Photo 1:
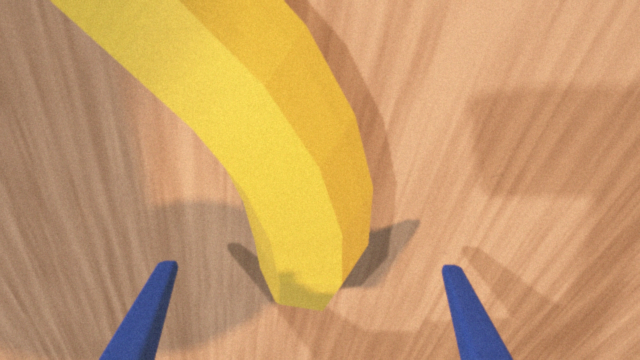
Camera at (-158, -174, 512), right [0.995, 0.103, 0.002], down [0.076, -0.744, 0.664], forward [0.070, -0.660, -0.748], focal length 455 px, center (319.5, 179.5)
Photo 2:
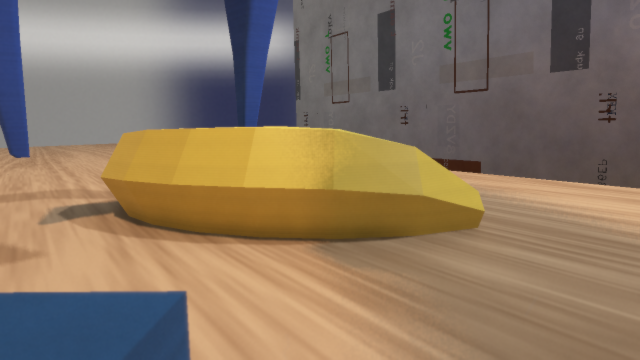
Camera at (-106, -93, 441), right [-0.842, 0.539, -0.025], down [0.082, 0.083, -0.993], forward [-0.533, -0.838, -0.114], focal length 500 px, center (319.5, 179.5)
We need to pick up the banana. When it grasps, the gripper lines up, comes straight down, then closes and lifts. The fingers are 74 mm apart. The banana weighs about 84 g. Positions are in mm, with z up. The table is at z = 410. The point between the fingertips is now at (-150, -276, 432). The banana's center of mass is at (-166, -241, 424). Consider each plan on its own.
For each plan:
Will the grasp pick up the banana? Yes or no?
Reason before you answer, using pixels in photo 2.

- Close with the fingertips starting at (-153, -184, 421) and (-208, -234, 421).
Open fingertips: (279, 217) and (352, 177)
Their height above the table: 11 mm
Way in: clear.
The fingers overlap it by 18 mm from their tips.
Width at the pads: 32 mm
Once gripped, the pads press on it head-on.
Weight: about 84 g
Center of mass: (230, 178), 34 mm horizontally from the middle of where it's gripped
The pads can hold that.
Answer: Yes

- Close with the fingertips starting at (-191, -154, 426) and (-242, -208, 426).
Open fingertips: (518, 195) and (477, 163)
Their height above the table: 16 mm
Way in: clear.
Between the pads: nothing. They close 9 mm to the side of it.
Answer: No

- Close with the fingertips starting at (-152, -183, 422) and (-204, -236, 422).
Open fingertips: (276, 214) and (336, 175)
Their height above the table: 12 mm
Way in: clear.
The fingers overlap it by 17 mm from their tips.
Width at the pads: 32 mm
Once gripped, the pads press on it head-on.
Weight: about 84 g
Center of mass: (230, 178), 33 mm horizontally from the middle of where it's gripped
The pads can hold that.
Answer: Yes

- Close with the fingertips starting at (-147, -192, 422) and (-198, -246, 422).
Open fingertips: (234, 214) and (310, 176)
Their height above the table: 12 mm
Way in: clear.
The fingers overlap it by 18 mm from their tips.
Width at the pads: 33 mm
Once gripped, the pads press on it head-on.
Weight: about 84 g
Center of mass: (230, 178), 20 mm horizontally from the middle of where it's gripped
The pads can hold that.
Answer: Yes
